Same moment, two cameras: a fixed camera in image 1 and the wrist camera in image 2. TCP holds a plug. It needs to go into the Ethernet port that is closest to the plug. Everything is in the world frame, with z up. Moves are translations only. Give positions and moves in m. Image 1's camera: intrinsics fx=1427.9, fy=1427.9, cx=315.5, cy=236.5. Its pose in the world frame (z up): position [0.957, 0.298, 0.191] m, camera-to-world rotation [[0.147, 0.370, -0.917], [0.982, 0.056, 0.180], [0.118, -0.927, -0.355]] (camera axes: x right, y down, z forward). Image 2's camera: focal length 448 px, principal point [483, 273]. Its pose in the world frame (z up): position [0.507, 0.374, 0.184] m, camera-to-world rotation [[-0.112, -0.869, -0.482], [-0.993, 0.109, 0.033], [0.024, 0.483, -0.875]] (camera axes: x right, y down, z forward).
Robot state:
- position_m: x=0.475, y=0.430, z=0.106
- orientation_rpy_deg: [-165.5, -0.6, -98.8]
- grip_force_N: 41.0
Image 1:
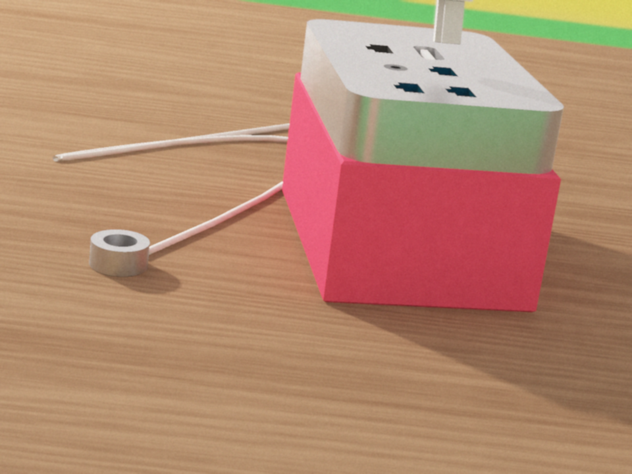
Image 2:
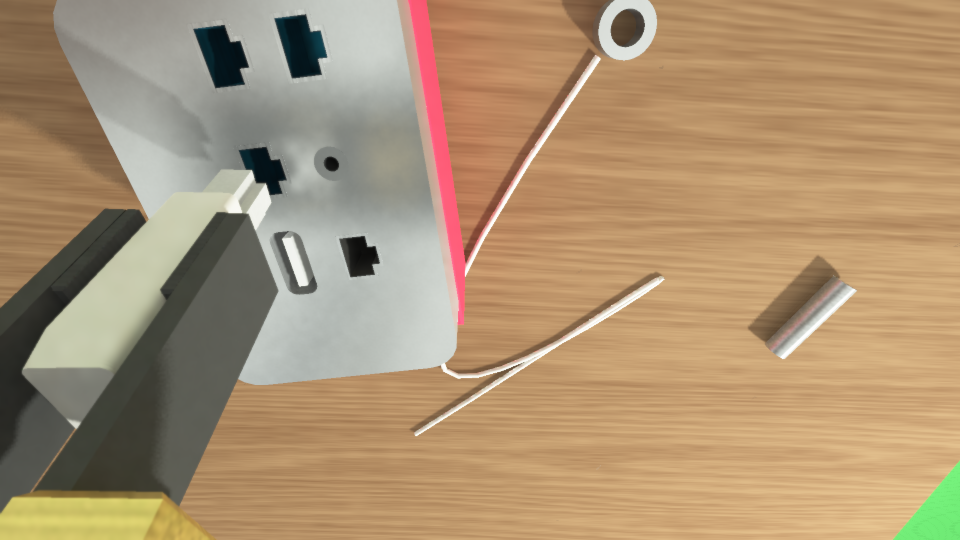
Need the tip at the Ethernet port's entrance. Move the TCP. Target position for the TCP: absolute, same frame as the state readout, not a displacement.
x=0.477, y=0.429, z=0.096

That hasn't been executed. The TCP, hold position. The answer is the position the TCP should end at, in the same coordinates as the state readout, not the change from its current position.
x=0.475, y=0.430, z=0.106
